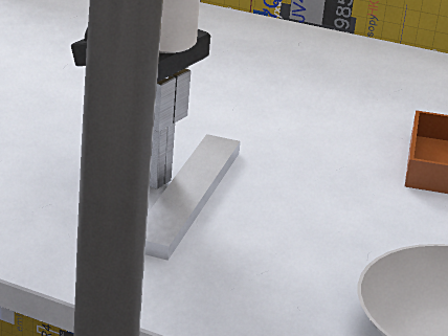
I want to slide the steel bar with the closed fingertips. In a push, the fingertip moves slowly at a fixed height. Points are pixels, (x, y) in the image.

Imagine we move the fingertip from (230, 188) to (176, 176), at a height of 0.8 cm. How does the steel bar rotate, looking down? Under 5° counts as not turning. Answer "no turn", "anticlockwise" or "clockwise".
anticlockwise
